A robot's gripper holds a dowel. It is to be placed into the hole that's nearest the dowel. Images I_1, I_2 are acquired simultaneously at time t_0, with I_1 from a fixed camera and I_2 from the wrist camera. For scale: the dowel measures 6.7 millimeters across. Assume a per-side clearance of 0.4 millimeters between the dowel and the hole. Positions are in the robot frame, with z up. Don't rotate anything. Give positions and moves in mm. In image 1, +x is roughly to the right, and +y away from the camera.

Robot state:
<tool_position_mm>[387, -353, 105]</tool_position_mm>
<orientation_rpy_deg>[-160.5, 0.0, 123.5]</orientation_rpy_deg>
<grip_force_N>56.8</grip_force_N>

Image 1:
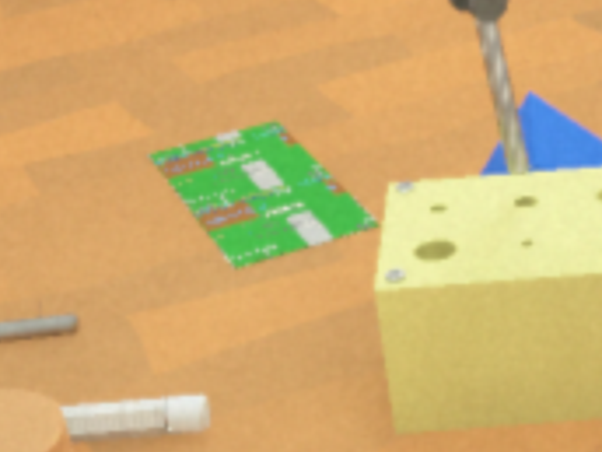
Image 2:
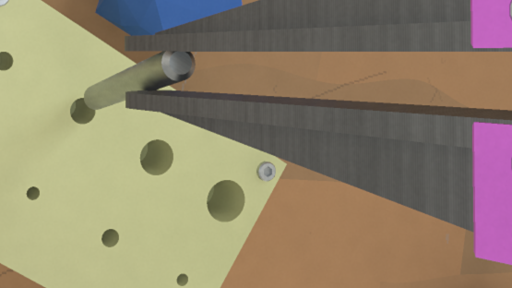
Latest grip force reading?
56.8 N

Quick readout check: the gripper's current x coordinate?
387
